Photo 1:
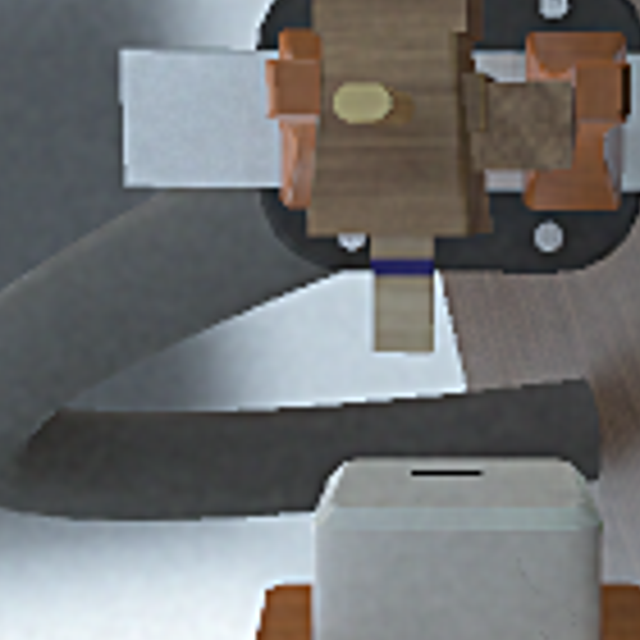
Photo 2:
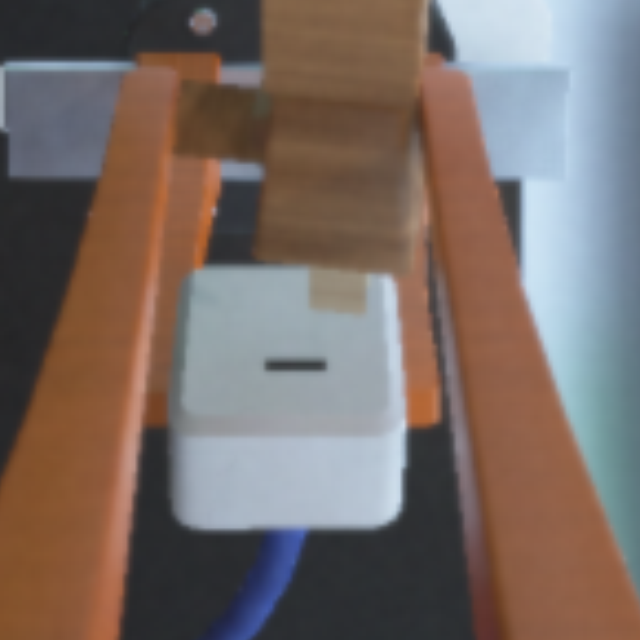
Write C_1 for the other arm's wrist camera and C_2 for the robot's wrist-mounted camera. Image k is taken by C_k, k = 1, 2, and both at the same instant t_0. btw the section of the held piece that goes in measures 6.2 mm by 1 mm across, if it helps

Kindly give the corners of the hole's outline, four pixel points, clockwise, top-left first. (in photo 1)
x=411, y=471, x=481, y=471, x=482, y=474, x=411, y=474
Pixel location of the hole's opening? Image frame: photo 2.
x=296, y=364
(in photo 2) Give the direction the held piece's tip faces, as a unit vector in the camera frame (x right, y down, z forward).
[-0.03, 0.86, 0.50]
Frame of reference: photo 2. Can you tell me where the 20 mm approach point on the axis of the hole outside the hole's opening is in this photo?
x=297, y=226
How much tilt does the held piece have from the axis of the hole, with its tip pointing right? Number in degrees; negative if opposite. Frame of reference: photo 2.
0
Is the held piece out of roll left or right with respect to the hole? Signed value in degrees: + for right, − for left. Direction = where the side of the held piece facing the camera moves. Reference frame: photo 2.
-10
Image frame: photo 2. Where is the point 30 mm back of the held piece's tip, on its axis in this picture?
x=345, y=79
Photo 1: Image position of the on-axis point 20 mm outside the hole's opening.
x=446, y=272
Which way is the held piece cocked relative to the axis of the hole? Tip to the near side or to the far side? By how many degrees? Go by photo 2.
far side, 1°
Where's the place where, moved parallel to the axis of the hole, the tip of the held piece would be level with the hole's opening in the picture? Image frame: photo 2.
x=335, y=389
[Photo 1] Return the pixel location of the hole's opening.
x=446, y=472
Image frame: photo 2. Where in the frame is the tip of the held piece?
x=337, y=309
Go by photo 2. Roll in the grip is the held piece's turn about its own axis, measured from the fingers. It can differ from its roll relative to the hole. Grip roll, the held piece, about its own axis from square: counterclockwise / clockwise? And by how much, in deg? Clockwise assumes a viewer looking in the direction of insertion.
clockwise, 10°
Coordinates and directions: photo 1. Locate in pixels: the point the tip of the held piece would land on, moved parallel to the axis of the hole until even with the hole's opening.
x=405, y=466
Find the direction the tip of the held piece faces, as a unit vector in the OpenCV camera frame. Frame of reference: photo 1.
[0.01, 0.98, 0.19]
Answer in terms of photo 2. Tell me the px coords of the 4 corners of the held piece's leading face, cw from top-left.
x=309, y=302, x=366, y=309, x=365, y=316, x=307, y=309
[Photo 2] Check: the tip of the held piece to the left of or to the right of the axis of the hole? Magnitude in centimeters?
right, 0.44 cm
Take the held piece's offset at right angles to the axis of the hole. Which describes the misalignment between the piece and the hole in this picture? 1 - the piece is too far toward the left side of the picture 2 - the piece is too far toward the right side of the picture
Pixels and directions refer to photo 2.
2
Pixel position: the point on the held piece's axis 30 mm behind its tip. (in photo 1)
x=399, y=47
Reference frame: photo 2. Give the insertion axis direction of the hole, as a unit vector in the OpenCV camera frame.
[-0.02, 0.87, 0.49]
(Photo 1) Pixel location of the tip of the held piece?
x=404, y=352
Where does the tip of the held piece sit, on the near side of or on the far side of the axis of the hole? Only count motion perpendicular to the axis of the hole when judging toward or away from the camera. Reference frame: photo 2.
near side
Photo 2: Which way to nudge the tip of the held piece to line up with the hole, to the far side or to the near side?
far side
